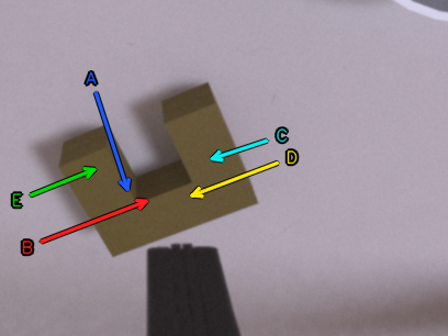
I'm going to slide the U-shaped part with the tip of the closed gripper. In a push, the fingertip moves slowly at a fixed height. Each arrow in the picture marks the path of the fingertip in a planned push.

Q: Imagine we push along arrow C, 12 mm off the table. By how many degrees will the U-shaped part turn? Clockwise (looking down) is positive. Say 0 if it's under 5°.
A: 0
